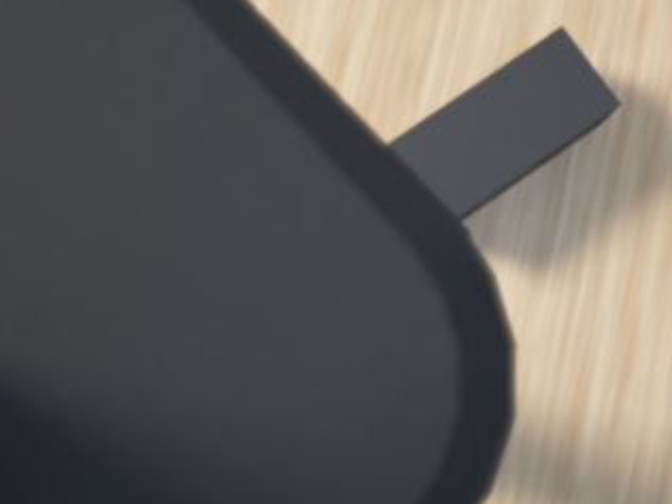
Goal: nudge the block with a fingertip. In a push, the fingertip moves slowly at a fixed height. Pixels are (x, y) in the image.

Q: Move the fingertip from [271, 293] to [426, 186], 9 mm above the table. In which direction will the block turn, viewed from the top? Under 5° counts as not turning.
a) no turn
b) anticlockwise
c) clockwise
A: a
